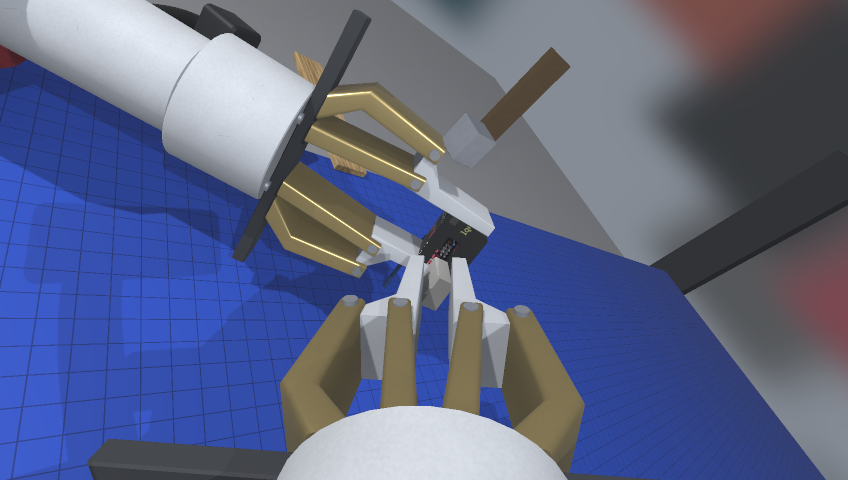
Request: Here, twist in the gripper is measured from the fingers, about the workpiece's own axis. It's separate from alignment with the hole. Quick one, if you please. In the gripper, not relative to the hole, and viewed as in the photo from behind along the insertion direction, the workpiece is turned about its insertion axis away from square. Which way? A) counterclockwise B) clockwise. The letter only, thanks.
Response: B

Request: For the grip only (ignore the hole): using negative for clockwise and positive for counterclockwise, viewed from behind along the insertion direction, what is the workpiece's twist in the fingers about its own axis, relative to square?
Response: -28.9°

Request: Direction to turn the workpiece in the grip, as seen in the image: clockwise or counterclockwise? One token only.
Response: counterclockwise

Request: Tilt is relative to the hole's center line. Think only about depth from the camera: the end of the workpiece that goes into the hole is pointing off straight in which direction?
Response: Toward the camera

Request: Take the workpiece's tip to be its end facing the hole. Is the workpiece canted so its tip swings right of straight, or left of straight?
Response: Left

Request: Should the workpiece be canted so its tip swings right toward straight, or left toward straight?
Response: Right

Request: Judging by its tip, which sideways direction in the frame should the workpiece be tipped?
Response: Right

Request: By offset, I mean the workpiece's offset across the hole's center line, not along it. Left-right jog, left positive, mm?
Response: -5 mm
